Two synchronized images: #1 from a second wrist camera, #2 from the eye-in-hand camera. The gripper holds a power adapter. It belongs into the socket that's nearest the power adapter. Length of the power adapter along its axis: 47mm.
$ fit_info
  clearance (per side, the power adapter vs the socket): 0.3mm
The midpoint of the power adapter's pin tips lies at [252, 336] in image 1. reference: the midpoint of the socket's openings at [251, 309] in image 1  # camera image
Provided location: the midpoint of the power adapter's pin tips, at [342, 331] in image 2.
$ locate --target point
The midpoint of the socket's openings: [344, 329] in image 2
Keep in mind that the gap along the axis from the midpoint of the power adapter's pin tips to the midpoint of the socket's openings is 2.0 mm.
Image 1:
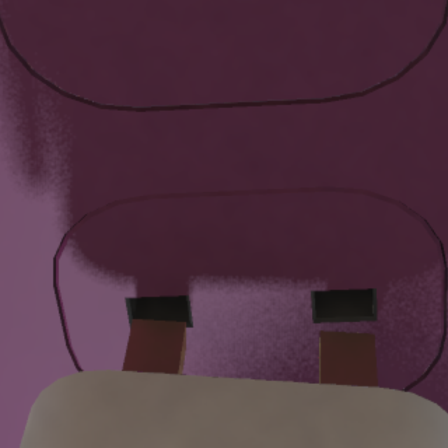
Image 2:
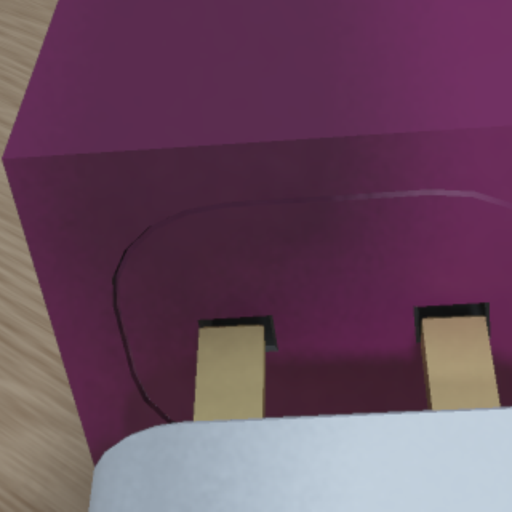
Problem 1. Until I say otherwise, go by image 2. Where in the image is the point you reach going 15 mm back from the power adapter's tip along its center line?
[350, 473]

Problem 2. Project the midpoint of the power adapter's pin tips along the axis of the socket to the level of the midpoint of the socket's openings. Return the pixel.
[342, 314]

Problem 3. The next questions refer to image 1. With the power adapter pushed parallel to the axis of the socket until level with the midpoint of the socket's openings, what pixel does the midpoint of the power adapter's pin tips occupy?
[252, 322]

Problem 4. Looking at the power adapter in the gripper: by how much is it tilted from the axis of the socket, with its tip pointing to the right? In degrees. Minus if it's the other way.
3

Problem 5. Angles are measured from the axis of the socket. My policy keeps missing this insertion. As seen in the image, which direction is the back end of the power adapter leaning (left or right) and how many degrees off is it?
Left, 3 degrees

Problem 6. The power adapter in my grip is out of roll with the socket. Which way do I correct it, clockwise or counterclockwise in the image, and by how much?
Counterclockwise, by 5°.

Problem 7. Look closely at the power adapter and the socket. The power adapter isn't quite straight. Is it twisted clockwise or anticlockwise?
clockwise

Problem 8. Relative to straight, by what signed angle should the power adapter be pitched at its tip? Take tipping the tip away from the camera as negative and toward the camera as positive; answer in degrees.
+4°

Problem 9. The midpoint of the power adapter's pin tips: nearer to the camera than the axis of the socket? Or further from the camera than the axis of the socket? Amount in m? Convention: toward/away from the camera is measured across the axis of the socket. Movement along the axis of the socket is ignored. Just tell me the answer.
further, 0.0021 m

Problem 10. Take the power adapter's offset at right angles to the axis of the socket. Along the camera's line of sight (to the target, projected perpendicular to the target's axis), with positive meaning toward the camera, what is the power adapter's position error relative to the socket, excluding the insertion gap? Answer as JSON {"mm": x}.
{"mm": -2.1}
